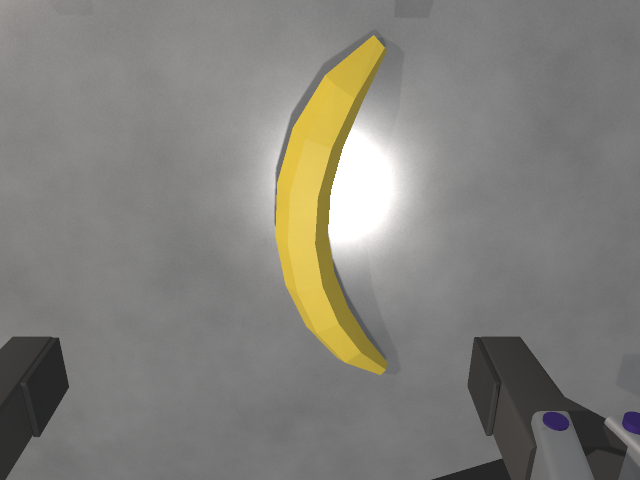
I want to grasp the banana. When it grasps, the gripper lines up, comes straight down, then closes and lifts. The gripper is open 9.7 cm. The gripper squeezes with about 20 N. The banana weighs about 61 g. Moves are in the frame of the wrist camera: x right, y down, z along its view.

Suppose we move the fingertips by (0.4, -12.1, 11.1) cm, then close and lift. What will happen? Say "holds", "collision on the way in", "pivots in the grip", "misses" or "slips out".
misses

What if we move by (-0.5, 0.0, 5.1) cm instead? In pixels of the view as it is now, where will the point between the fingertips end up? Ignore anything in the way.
(267, 329)

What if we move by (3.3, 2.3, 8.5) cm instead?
(374, 376)

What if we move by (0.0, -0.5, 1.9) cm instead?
(274, 330)

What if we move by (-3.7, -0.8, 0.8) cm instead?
(126, 323)

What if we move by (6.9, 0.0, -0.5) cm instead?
(565, 366)

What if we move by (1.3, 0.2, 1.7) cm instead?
(322, 358)

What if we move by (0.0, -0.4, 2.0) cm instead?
(275, 333)
